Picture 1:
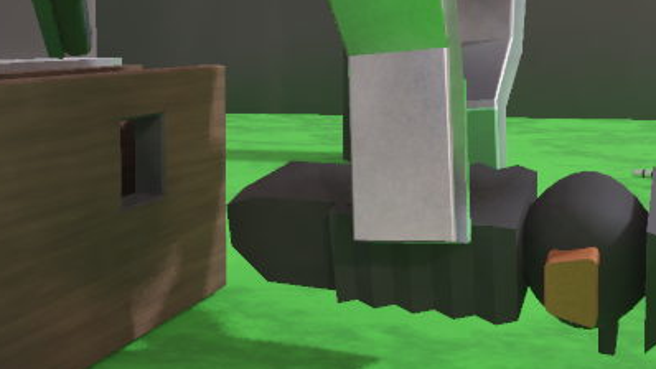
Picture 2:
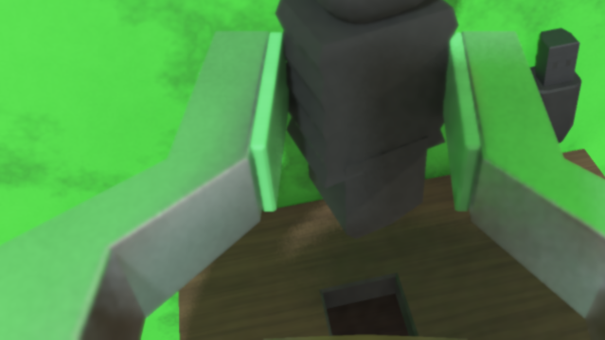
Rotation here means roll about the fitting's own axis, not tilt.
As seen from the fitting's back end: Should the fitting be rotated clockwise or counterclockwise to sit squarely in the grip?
clockwise
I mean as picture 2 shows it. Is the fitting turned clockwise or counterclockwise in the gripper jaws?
counterclockwise
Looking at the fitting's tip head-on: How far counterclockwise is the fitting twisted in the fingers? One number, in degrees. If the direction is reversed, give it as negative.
-28.3
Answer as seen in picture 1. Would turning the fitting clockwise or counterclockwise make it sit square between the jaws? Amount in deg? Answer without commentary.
28.3° clockwise
